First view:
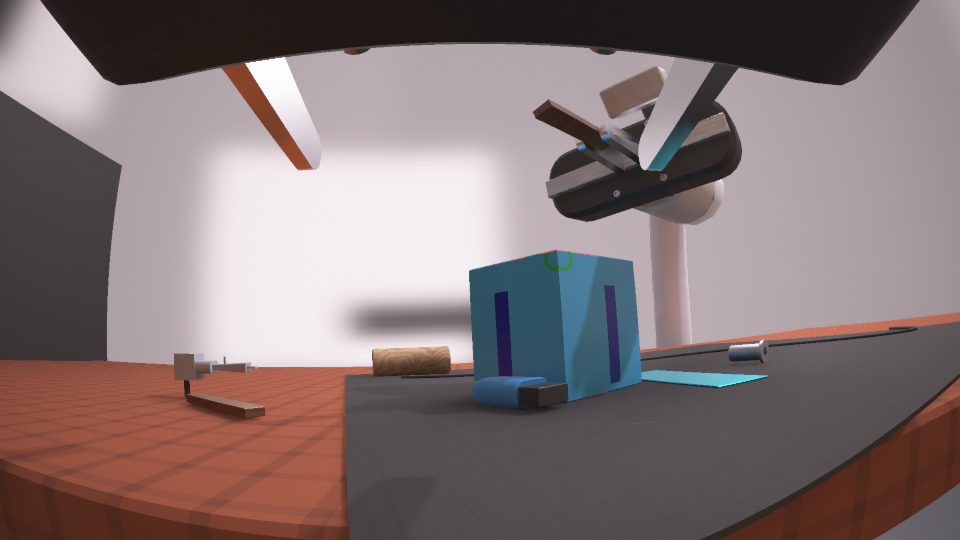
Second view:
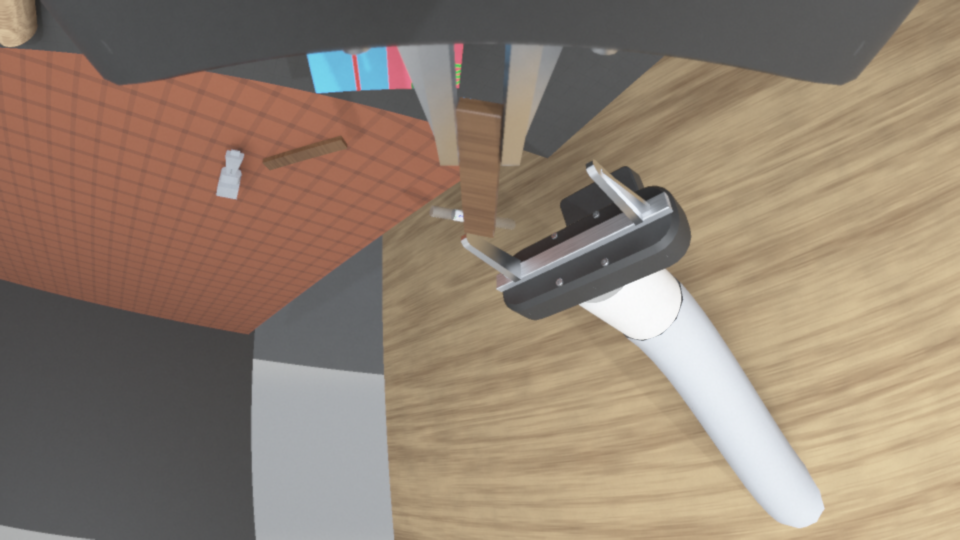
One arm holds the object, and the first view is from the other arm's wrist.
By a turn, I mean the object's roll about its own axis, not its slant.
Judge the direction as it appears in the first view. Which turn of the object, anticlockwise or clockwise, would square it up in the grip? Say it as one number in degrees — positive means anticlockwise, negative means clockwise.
-12
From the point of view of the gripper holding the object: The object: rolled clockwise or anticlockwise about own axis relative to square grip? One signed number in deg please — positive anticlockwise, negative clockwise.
-12
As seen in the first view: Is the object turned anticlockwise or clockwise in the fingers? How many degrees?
12° anticlockwise
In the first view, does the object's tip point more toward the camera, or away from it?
Toward
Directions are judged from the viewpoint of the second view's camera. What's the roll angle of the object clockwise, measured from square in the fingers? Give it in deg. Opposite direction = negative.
12
